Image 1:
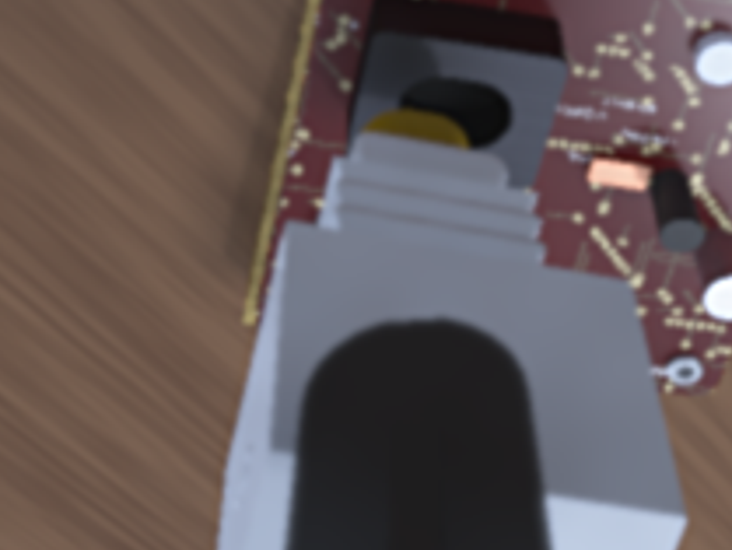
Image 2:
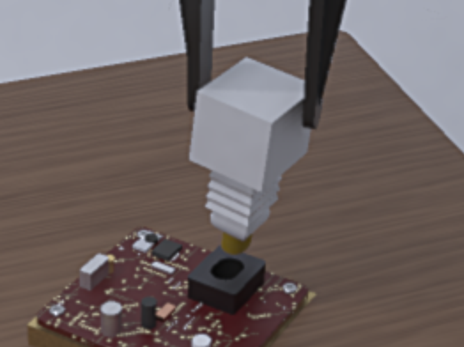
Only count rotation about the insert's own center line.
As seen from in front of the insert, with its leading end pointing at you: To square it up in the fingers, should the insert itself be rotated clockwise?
Yes
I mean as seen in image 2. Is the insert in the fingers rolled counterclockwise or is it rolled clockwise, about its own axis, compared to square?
Clockwise
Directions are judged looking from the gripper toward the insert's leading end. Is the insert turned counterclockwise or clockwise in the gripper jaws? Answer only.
Clockwise
